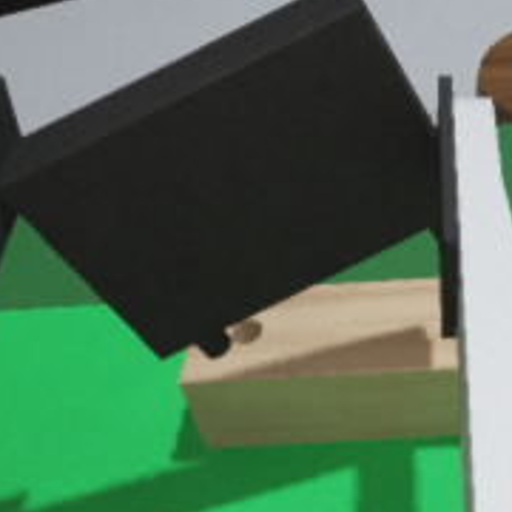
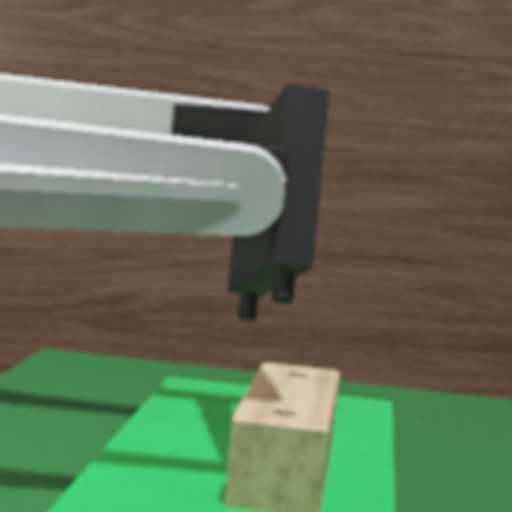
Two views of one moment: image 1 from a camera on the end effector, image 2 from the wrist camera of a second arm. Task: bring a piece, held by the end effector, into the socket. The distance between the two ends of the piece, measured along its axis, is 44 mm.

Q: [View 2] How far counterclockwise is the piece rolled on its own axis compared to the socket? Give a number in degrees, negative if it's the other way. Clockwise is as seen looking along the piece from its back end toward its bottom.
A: +16

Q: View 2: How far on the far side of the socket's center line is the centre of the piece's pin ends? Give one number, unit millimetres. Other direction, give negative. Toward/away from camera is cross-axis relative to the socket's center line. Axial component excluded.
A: +0.6

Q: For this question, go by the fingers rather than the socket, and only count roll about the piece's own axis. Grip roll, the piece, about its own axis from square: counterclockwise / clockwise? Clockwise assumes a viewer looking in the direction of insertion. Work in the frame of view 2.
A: Counterclockwise

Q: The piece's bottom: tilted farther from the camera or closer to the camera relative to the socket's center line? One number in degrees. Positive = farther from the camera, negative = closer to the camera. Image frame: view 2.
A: -16

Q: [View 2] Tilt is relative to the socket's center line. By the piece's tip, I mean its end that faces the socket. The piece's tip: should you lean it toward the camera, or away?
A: away

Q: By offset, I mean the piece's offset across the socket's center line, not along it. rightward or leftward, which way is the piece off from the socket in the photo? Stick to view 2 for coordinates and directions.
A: leftward

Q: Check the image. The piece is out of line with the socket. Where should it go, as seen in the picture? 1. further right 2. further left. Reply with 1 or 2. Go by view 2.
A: 1
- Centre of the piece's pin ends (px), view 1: (335, 292)
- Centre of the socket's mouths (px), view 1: (360, 324)
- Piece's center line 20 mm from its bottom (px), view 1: (269, 204)
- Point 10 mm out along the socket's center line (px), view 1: (349, 284)
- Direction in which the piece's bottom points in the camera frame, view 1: [0.37, 0.71, 0.61]
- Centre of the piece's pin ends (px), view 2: (263, 312)
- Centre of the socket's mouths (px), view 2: (291, 391)
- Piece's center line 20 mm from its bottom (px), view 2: (271, 223)
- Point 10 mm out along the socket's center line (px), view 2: (295, 347)
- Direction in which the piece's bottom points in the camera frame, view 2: [-0.10, 0.99, -0.12]
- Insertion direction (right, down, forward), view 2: [-0.07, 0.98, 0.16]
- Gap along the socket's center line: 17.1 mm
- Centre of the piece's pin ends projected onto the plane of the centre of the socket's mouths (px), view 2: (256, 388)
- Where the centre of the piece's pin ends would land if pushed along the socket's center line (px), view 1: (355, 363)
